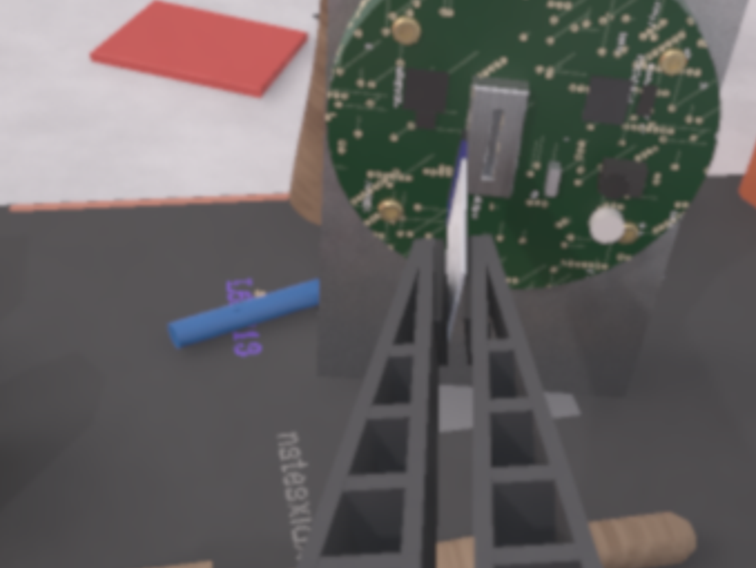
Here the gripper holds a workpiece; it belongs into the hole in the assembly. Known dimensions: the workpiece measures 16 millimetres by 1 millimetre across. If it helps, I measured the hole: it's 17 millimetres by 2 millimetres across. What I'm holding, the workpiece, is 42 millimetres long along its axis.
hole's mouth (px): (493, 145)
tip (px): (457, 164)
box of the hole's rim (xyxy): [483, 109, 503, 178]
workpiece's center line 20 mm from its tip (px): (456, 226)
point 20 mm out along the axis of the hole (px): (496, 197)
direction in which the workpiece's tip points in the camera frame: [-0.03, -0.66, 0.75]
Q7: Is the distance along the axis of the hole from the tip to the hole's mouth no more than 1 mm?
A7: no
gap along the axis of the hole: 19.3 mm
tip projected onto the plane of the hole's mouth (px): (457, 115)
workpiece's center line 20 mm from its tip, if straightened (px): (458, 223)
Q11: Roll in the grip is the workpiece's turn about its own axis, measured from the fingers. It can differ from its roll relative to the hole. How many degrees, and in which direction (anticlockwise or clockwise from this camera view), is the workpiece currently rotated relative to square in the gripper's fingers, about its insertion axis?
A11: 14°, clockwise
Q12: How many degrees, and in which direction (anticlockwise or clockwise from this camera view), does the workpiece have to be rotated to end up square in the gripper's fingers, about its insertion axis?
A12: 14°, anticlockwise
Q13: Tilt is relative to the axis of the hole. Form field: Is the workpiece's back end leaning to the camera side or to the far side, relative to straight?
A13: The back end leans 2° to the far side.
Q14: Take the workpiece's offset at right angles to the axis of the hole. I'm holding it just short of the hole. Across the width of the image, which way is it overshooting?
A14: To the left.
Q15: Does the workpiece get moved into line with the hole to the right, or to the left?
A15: right
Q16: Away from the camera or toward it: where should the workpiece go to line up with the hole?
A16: Away from it
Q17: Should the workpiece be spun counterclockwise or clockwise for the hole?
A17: Counterclockwise
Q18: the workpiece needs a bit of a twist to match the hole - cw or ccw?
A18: ccw
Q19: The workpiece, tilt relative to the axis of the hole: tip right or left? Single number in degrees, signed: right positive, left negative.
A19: 1
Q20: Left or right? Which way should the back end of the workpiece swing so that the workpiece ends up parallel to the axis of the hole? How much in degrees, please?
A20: right, 1°
